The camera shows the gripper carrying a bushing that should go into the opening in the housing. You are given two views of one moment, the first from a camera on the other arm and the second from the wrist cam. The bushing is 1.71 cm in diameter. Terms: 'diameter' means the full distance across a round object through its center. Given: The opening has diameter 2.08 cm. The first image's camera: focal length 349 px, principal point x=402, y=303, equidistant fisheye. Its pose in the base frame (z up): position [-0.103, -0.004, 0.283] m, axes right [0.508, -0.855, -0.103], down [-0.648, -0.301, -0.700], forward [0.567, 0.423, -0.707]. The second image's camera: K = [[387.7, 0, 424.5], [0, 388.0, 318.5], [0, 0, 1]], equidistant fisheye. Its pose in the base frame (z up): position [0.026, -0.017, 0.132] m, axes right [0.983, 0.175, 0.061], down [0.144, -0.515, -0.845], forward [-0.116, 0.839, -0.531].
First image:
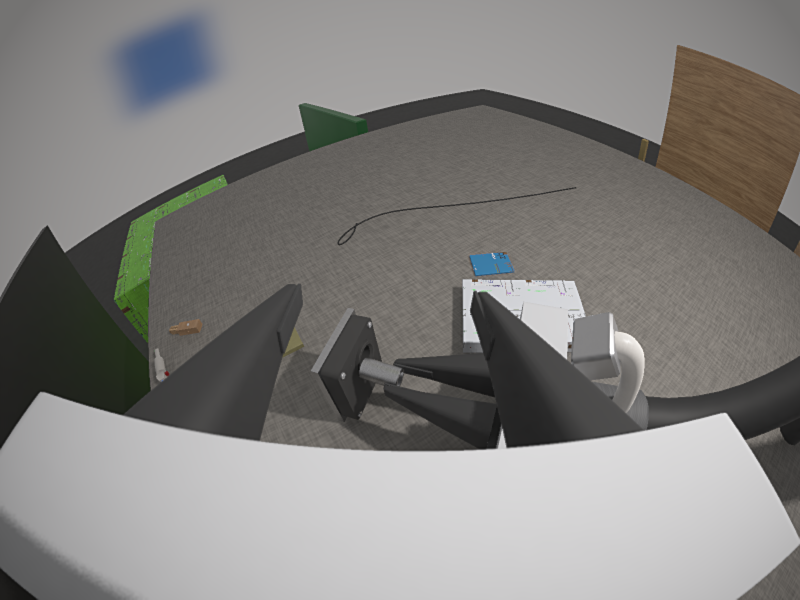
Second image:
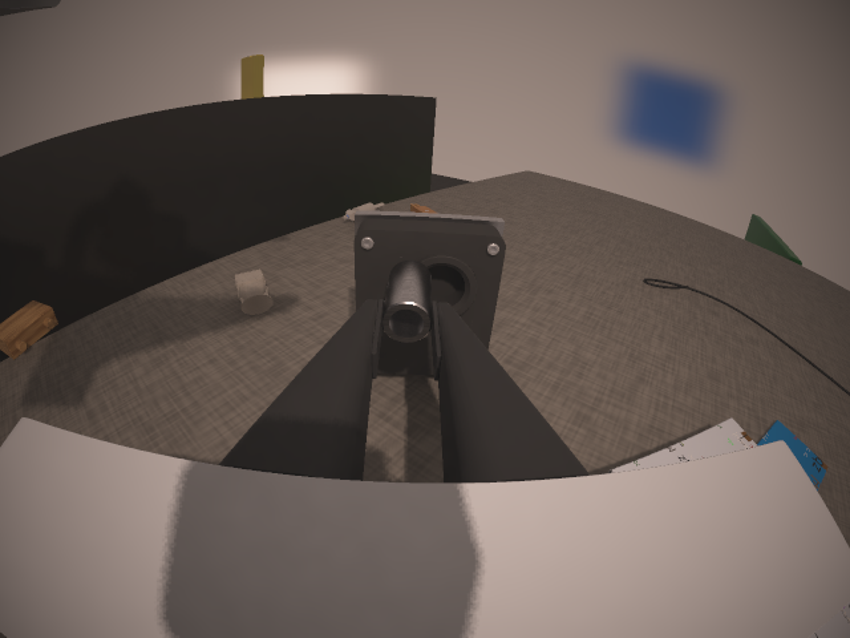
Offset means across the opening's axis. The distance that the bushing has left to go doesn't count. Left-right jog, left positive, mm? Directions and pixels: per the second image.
-12 mm
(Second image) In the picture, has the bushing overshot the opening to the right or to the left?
It has overshot to the left.
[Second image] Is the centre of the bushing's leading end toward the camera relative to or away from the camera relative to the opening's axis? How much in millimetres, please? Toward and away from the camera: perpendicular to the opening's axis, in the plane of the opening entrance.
8 mm toward
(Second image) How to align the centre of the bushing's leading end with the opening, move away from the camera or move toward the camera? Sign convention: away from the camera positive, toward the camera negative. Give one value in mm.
8
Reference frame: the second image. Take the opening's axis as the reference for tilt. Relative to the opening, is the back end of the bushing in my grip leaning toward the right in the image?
No
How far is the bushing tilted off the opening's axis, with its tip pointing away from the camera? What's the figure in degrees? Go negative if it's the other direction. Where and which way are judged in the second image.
-3
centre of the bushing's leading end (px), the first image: x=364, y=367
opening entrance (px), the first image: x=366, y=358
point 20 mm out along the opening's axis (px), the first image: x=389, y=363
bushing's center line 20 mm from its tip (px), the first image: x=387, y=375
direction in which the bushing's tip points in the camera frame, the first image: [-0.93, -0.23, 0.28]
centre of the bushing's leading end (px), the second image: x=410, y=279
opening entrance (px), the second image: x=441, y=290
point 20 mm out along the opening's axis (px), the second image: x=444, y=315
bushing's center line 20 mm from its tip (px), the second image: x=407, y=306
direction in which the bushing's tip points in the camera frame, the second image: [0.01, -0.58, 0.82]
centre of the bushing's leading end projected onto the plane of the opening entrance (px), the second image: x=410, y=274
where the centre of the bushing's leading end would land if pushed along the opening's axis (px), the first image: x=358, y=366
